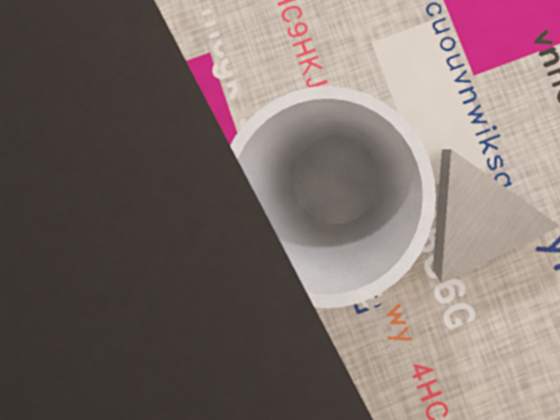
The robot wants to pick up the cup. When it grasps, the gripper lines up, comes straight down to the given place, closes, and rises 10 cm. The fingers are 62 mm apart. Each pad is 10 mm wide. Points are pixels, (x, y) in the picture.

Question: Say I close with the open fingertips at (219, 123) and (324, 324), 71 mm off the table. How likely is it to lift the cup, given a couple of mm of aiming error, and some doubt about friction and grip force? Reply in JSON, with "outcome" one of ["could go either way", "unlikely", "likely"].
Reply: {"outcome": "could go either way"}
